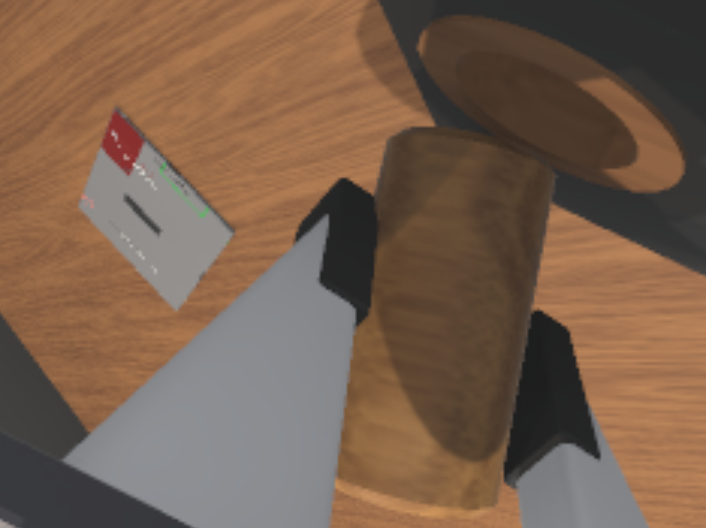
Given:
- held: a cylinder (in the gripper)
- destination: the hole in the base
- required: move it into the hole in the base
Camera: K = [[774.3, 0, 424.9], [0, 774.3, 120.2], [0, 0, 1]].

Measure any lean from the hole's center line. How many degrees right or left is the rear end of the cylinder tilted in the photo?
18° right.
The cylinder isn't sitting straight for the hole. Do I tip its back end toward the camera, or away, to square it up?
Toward
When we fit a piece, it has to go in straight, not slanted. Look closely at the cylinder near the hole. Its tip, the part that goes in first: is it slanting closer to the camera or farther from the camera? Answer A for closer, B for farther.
A
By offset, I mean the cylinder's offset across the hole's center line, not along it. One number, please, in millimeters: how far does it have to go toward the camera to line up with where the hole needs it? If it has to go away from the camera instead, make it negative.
+18.8 mm
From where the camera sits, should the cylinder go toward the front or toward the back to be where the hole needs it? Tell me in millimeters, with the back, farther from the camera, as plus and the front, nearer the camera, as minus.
-18.8 mm
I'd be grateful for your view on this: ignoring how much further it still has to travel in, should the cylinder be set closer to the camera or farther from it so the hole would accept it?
closer
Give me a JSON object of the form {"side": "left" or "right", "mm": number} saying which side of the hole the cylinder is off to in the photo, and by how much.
{"side": "left", "mm": 6.9}
